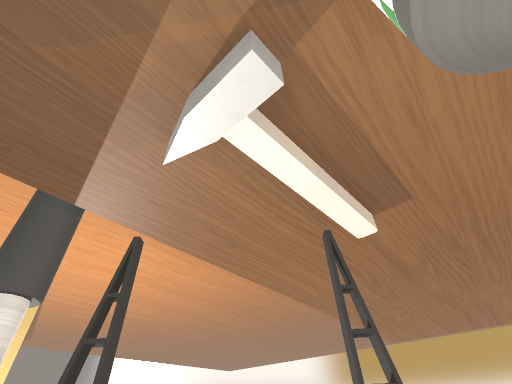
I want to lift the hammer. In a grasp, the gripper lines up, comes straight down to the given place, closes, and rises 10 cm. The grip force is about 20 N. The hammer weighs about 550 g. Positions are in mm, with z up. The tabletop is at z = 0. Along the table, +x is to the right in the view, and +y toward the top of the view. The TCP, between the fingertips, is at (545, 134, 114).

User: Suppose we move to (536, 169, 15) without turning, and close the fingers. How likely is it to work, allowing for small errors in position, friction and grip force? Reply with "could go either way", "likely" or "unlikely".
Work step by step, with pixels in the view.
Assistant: Open fingertips: (147, 58) and (287, 54)
Their height above the table: 15 mm
Way in: clear.
The fingers overlap it by 12 mm from their tips.
They meet a corner or a slope.
That's too steep for friction to hold.
Answer: unlikely
